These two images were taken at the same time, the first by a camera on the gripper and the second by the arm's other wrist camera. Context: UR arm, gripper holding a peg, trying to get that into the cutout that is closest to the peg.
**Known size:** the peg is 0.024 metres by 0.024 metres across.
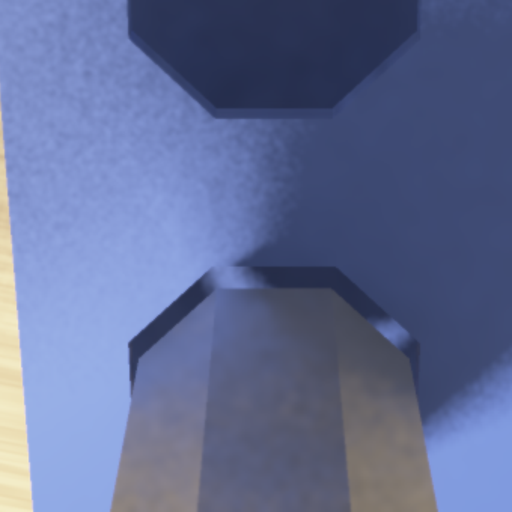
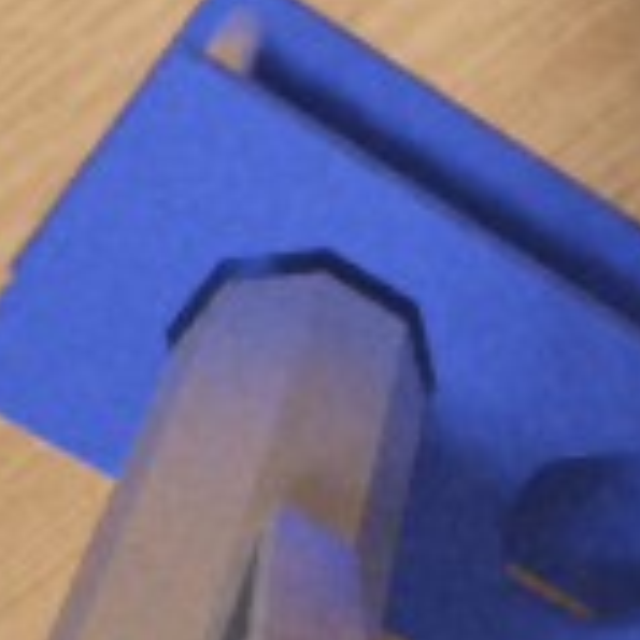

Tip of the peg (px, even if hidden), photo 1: x=274, y=399
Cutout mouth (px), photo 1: x=274, y=394
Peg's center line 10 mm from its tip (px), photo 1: x=274, y=469
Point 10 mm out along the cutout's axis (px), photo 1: x=273, y=463
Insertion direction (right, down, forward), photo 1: [0.01, -0.33, 0.94]
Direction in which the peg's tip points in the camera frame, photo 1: [0.00, -0.33, 0.94]
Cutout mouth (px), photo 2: x=302, y=362
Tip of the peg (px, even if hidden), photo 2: x=302, y=369
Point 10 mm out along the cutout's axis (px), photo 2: x=282, y=424
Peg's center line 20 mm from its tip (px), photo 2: x=260, y=503
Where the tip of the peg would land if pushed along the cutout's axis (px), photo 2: x=304, y=363
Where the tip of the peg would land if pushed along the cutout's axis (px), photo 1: x=274, y=392
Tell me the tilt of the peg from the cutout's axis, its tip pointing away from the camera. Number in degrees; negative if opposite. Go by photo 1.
0
